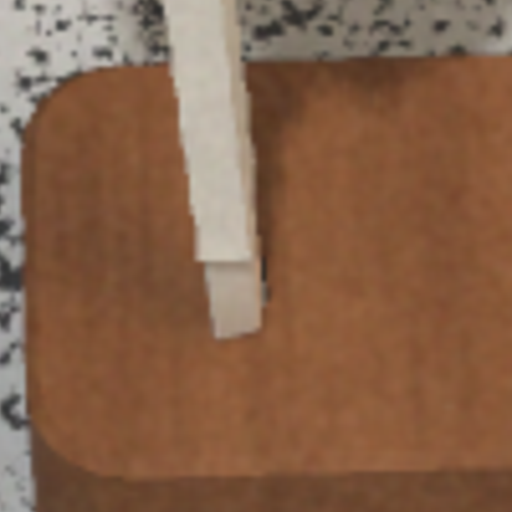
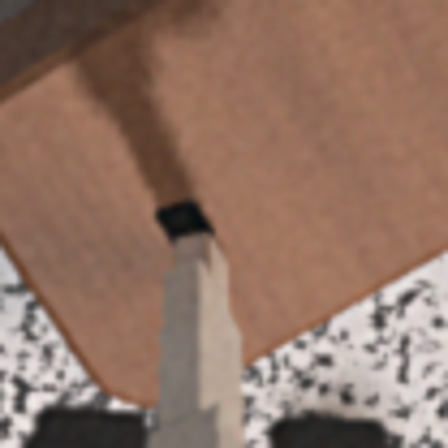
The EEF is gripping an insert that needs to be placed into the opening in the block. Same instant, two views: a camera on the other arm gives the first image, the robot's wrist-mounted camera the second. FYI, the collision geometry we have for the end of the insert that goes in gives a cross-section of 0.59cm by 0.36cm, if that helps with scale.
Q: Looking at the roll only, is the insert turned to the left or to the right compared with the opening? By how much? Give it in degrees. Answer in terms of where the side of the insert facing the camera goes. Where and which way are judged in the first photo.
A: 4.0 deg left

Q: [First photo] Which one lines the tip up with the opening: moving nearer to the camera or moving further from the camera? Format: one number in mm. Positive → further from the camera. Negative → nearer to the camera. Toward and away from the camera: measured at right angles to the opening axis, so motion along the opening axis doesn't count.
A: 3.0

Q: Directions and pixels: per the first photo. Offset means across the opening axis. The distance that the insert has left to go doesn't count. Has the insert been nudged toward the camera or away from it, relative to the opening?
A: Toward it

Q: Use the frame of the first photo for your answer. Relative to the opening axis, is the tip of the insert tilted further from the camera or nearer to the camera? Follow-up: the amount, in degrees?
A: 2.1 deg nearer

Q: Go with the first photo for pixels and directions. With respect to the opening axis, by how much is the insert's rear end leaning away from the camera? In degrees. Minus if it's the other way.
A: 2.1

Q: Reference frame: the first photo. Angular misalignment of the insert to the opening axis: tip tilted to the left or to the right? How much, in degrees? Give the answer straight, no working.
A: 4.7 deg right

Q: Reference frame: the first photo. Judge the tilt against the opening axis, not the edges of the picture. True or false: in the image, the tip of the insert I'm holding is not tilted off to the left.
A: True
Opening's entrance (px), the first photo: (238, 281)
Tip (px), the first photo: (238, 307)
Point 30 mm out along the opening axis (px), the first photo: (244, 41)
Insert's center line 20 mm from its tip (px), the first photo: (218, 145)
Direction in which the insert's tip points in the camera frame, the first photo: [0.08, 0.46, 0.89]
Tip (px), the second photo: (202, 257)
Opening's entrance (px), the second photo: (187, 228)
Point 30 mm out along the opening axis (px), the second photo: (217, 349)
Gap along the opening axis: 1.0 mm
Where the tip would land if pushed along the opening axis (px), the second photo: (201, 254)
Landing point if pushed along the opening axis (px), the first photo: (238, 315)

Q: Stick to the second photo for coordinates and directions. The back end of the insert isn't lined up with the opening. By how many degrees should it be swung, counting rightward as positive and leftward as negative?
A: +5.1°

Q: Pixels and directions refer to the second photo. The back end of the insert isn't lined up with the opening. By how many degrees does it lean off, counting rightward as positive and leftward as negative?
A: -5.1°
